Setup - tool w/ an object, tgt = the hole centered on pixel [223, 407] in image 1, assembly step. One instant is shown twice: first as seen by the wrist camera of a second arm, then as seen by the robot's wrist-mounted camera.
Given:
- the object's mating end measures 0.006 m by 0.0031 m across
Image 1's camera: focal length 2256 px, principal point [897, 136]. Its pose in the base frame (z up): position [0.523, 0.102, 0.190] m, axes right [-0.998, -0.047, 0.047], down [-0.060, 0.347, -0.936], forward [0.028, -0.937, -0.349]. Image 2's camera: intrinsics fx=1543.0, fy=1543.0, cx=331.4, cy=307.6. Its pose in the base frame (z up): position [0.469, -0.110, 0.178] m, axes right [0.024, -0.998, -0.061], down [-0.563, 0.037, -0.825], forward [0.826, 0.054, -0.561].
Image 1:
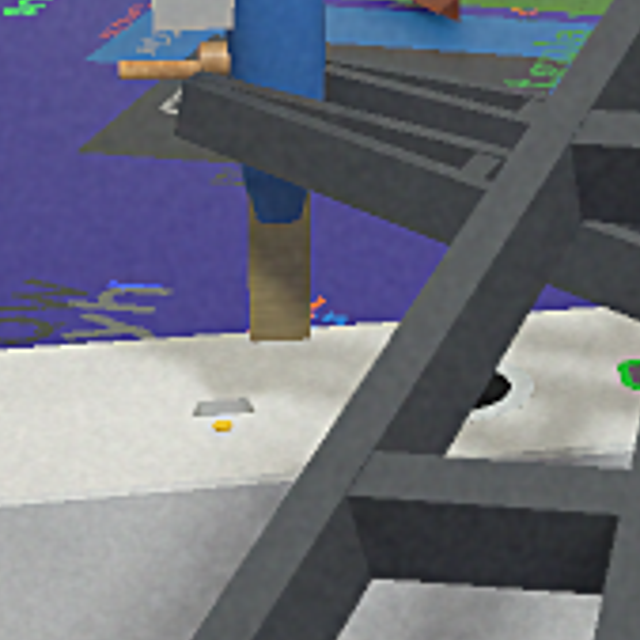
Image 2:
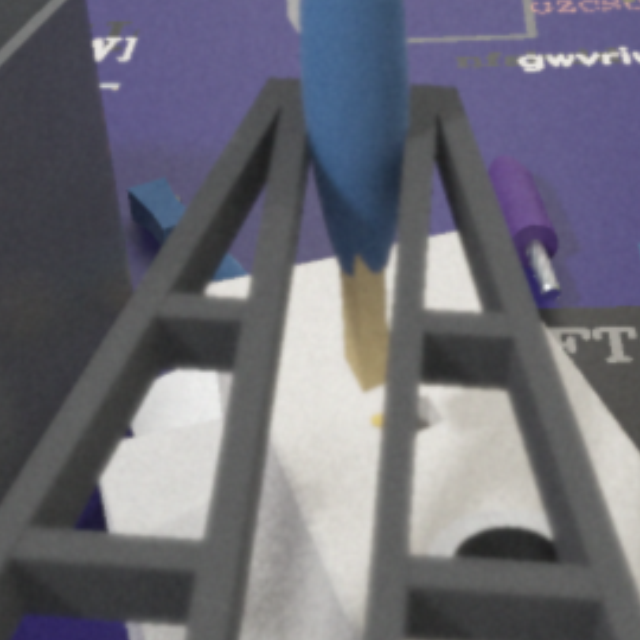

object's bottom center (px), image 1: [280, 334]
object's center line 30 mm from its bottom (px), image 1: [276, 57]
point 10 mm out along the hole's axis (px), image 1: [217, 322]
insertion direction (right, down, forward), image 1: [-0.05, 0.94, 0.35]
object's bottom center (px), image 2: [368, 373]
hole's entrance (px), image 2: [420, 411]
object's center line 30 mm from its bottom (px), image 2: [355, 104]
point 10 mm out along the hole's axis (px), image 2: [417, 335]
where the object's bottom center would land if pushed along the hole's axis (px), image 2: [373, 463]
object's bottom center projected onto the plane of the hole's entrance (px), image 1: [285, 434]

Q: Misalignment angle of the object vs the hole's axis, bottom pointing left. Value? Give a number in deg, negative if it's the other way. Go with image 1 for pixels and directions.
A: +2

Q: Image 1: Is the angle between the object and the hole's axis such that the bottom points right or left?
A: left

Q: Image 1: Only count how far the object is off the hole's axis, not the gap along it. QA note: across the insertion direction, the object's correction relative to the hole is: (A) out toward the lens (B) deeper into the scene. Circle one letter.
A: B

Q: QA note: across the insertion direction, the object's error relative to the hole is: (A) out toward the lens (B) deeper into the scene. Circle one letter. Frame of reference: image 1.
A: A

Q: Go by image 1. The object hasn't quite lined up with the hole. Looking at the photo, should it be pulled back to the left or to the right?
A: It should be pulled back to the left.

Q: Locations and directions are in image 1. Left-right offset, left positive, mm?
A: -6.1 mm
